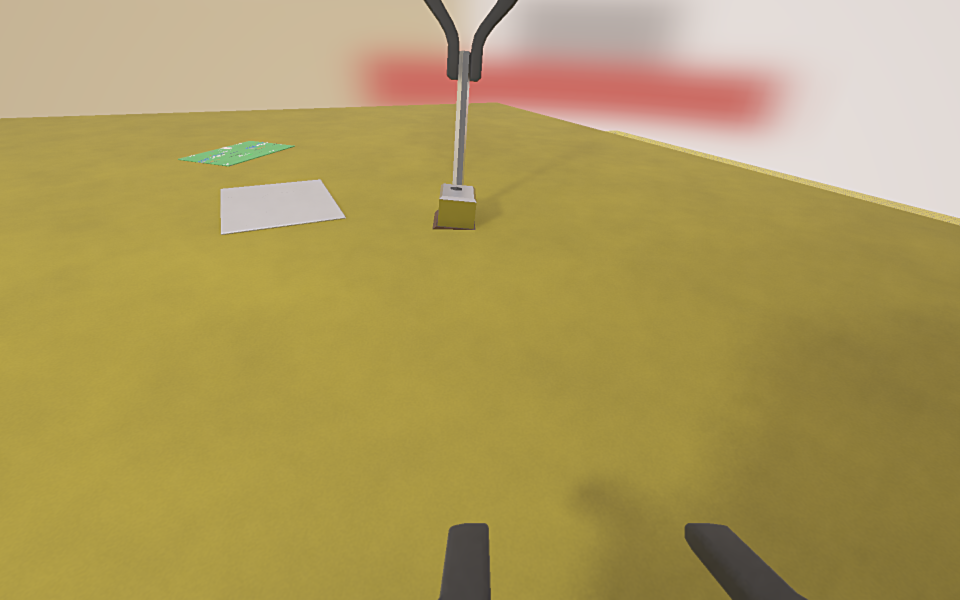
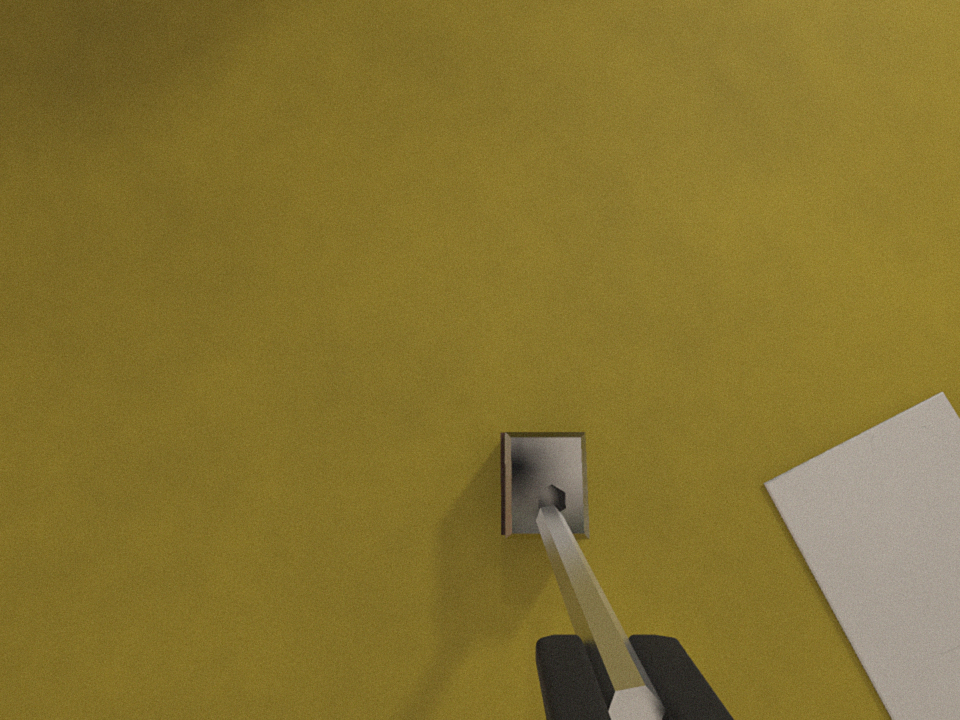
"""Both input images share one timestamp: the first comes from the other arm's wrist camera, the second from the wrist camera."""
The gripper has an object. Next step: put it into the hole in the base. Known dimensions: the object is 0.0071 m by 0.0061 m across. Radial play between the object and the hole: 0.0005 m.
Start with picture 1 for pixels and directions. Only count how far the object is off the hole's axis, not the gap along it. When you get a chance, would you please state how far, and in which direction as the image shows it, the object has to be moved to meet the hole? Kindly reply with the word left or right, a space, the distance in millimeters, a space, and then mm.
left 0.9 mm
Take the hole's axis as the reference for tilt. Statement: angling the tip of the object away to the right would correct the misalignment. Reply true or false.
false
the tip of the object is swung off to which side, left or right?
right
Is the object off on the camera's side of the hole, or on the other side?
the other side
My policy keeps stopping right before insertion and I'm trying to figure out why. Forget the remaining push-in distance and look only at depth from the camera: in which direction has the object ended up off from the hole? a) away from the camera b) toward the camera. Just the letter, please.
a
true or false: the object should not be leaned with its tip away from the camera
false
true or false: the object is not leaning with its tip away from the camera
true
